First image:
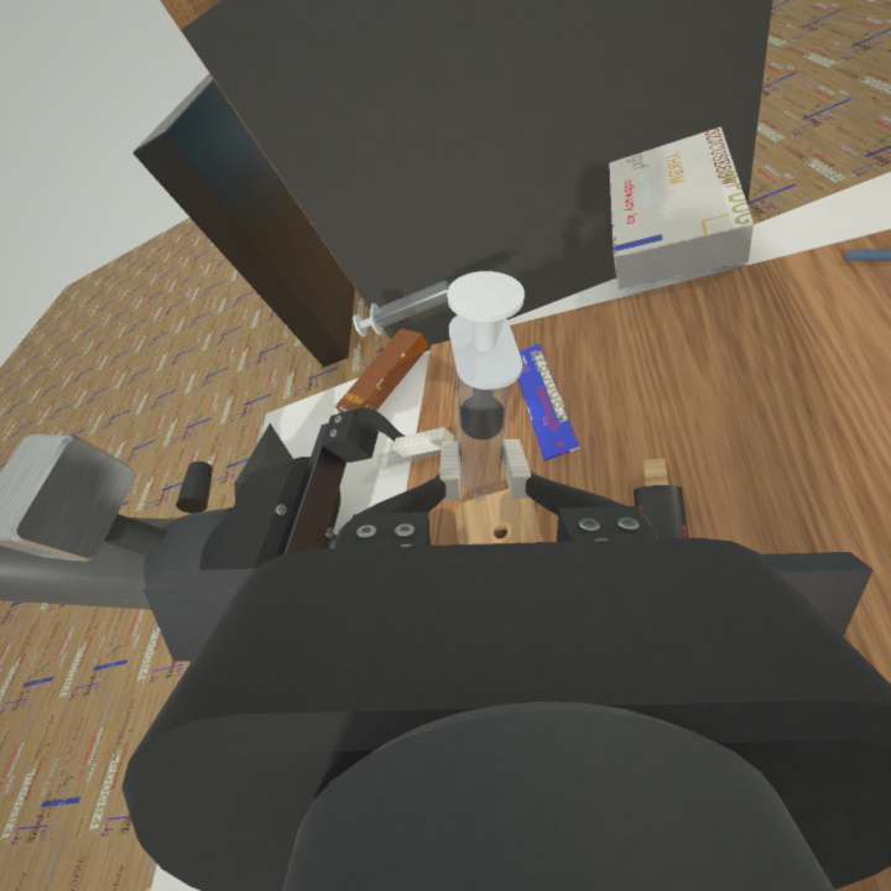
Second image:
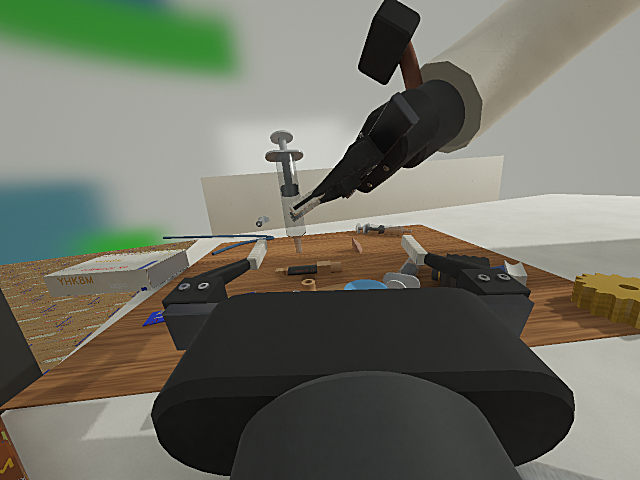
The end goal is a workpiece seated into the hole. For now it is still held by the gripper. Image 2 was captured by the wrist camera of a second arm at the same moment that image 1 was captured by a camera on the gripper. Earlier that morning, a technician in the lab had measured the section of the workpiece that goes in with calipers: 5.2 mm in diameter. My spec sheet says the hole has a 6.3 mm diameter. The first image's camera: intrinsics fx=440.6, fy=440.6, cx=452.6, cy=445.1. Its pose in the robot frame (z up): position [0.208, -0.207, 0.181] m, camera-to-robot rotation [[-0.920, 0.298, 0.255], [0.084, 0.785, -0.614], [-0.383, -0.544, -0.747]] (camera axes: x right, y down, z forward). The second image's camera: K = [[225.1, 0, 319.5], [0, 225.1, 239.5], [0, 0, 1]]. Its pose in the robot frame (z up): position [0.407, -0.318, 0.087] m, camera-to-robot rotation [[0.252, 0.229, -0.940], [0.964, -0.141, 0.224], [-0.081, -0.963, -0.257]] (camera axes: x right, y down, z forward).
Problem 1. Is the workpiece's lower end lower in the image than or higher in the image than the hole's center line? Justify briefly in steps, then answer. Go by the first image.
Leading end at (479, 497), hole at (500, 532)
Gap along the axis ≈ 24.4 mm
Pushed straight in, it lands at (498, 523)
Its miss has a component of 9.2 px up in the image
Scale that way ≈ 2.13 px/mm
Offset = 9.2 / 2.13 = 4.3 mm
Final answer: higher
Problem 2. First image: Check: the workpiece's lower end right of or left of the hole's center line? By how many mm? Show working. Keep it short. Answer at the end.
Leading end at (479, 497), hole at (500, 532)
Gap along the axis ≈ 24.4 mm
Pushed straight in, it lands at (498, 523)
Its miss has a component of 1.3 px left
Scale that way ≈ 2.25 px/mm
Offset = 1.3 / 2.25 = 0.6 mm
Final answer: left, 0.6 mm
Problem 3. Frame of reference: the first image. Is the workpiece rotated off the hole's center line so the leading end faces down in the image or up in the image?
down
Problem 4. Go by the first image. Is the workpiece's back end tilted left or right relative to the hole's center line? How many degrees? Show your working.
Leading end at (479, 497)
50 mm back along its center line: (482, 412)
If it were straight, that would be at (424, 423)
The difference has a component of 55.2 px right
At about 3.12 px/mm, that's 55.2 / 3.12 = 17.7 mm
Its back end leans asin(17.7 / 50) = 21° that way, so its leading end points left
Final answer: right, 21°
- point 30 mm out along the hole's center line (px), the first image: (476, 500)
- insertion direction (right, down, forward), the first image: [0.38, 0.54, 0.75]
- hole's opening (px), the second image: (308, 281)
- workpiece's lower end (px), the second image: (299, 252)
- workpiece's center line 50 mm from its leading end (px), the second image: (289, 187)
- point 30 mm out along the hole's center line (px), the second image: (304, 244)
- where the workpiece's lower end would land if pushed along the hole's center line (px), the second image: (302, 282)
